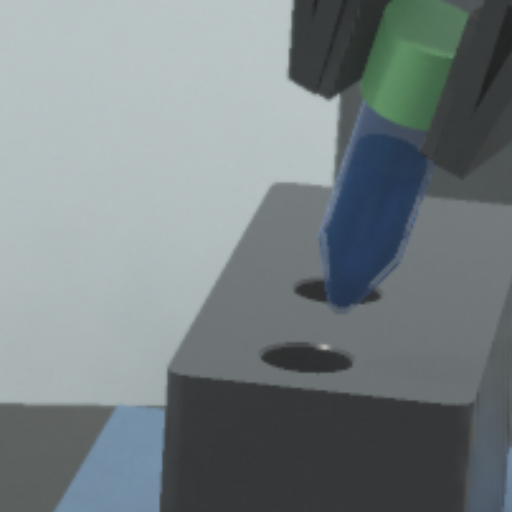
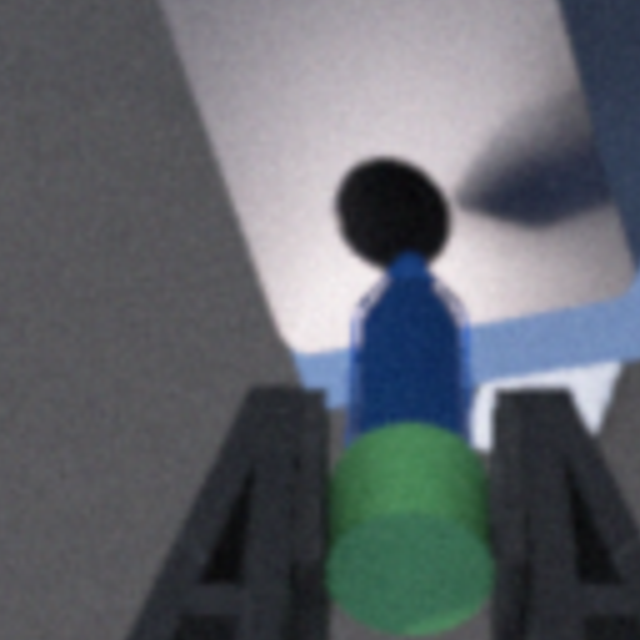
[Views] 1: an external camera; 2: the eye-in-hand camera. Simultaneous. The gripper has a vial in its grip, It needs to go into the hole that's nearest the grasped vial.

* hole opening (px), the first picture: (307, 357)
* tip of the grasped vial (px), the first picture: (338, 308)
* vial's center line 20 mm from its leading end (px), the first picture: (386, 171)
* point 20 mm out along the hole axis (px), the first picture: (318, 196)
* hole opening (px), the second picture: (392, 216)
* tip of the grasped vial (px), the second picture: (410, 265)
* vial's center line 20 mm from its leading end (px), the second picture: (410, 404)
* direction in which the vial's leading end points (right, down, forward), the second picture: [0.00, -0.61, 0.79]
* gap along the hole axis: 7.4 mm
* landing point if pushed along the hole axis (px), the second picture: (435, 234)
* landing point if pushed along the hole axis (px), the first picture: (334, 367)
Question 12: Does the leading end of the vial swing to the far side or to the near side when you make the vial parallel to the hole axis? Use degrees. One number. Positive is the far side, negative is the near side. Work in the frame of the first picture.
-17
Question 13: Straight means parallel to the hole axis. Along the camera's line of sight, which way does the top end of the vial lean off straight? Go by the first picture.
Toward the camera
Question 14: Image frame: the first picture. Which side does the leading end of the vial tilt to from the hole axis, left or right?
left
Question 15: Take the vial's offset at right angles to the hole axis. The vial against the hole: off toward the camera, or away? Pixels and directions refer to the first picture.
toward the camera
